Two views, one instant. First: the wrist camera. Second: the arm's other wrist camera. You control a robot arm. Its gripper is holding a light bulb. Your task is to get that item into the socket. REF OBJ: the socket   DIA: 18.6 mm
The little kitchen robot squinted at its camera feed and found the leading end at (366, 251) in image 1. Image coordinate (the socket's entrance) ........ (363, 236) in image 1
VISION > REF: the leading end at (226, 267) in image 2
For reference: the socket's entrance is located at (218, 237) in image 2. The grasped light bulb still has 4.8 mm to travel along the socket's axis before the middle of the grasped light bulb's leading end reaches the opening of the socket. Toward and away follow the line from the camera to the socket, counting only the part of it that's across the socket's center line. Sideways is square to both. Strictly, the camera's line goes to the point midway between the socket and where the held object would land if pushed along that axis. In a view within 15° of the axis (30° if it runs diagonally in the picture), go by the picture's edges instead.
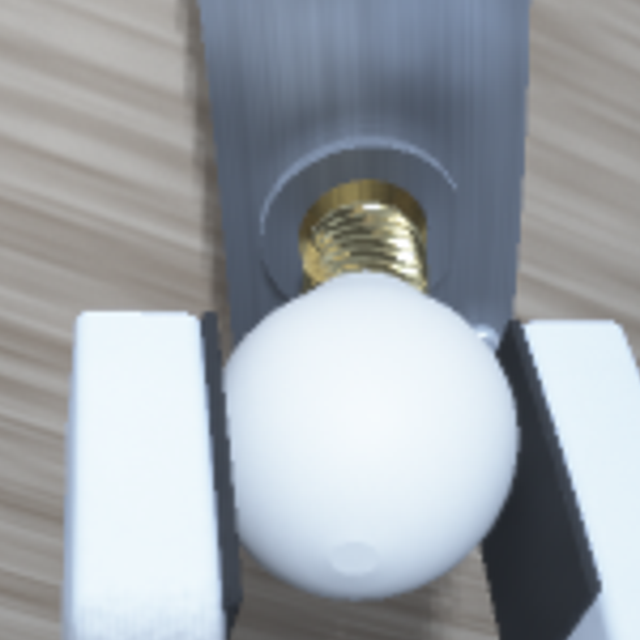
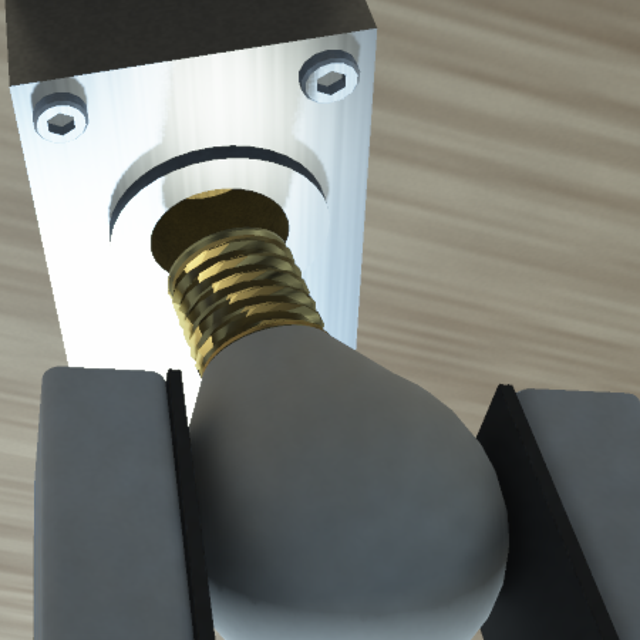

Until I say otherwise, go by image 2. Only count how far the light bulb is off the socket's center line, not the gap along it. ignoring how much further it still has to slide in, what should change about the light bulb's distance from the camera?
make it closer

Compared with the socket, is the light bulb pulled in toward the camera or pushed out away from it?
Pushed out

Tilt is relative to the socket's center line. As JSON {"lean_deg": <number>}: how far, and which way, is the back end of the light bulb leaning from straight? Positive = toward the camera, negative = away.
{"lean_deg": -3}

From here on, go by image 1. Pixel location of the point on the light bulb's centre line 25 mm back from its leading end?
(363, 368)

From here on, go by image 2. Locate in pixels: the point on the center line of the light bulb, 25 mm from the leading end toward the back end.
(291, 423)

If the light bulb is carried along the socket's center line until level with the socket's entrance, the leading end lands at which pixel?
(221, 241)

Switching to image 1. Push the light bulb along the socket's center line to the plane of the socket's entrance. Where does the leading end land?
(361, 231)

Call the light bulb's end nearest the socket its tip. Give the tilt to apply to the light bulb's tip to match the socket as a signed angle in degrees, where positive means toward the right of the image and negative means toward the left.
-8°

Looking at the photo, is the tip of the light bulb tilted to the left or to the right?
To the right.
